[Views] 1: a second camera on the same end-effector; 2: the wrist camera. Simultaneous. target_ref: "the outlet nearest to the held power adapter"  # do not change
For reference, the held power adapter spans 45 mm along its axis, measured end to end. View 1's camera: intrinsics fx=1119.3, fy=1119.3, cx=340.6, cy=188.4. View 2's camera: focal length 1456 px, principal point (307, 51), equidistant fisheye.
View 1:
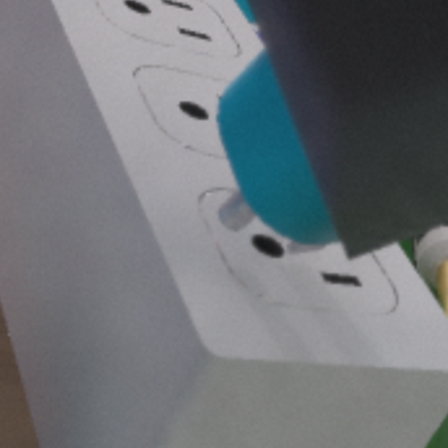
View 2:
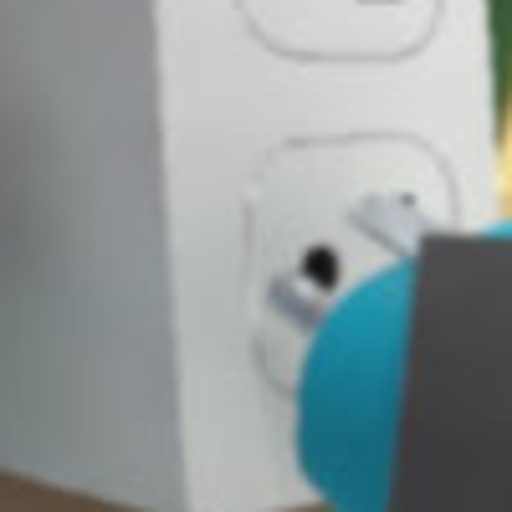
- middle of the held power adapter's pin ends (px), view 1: (261, 214)
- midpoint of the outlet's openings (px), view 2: (361, 265)
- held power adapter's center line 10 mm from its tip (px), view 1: (297, 184)
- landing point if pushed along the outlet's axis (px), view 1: (247, 242)
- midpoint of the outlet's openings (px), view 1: (299, 250)
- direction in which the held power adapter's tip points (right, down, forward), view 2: [-0.59, -0.33, 0.74]
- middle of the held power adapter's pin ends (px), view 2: (327, 271)
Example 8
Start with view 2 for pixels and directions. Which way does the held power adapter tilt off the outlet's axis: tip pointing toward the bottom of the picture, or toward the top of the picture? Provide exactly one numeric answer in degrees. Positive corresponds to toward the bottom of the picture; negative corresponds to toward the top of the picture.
-25.2
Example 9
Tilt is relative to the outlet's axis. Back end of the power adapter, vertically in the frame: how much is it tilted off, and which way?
25.2°, down
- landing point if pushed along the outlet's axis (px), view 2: (294, 271)
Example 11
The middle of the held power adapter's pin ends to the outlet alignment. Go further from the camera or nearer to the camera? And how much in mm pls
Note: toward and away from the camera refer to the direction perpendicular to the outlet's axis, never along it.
9.5 mm further
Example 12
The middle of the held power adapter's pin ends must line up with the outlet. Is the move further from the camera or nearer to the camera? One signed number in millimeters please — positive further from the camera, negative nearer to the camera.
9.5
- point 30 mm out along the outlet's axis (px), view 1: (386, 93)
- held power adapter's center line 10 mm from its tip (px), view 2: (386, 314)
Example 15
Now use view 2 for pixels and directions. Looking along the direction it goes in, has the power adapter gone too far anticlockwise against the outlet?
Yes
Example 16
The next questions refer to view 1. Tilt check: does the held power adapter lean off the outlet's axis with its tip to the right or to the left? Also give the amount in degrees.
15.0 degrees left
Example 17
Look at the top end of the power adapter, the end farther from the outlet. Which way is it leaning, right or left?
Right
